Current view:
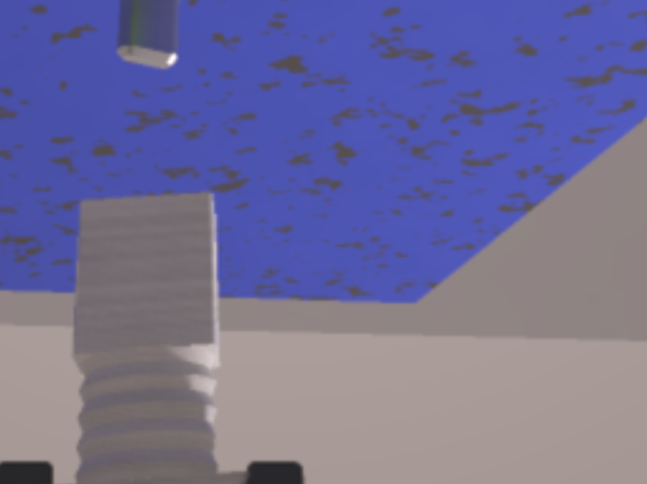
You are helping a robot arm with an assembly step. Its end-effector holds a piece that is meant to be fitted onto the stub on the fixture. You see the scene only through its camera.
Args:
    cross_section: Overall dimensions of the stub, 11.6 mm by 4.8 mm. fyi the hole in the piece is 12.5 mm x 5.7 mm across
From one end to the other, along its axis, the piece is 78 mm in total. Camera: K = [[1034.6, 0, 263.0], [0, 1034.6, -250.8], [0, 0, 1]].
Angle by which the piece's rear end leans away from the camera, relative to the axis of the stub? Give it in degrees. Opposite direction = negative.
-1
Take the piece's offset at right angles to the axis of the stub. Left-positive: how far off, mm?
-1.6 mm
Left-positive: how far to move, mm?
1.6 mm
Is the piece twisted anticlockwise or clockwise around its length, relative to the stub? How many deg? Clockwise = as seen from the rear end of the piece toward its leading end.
anticlockwise, 30°
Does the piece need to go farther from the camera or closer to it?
Farther from the camera, by 3.9 mm.
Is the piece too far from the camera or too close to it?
Too close to the camera, by 3.9 mm.
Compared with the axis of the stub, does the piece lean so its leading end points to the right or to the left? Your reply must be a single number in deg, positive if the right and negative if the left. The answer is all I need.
-2
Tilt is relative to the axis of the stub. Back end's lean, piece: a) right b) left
a
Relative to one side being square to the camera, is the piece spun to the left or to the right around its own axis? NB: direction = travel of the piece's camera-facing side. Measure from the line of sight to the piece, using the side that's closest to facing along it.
left
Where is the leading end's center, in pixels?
(149, 210)
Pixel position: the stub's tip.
(146, 61)
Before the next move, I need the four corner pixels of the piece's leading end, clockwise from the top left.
(79, 198), (212, 190), (215, 220), (90, 229)
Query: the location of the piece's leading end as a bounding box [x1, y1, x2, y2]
[79, 190, 215, 229]
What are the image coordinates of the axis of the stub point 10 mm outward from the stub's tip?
(144, 116)
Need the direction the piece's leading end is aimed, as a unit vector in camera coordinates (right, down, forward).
[-0.06, -0.73, 0.68]
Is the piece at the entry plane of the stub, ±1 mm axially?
no
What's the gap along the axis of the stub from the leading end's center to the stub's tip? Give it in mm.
26.9 mm
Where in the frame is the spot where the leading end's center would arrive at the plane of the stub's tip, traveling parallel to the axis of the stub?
(156, 52)
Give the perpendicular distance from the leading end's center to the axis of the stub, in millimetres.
4.3 mm
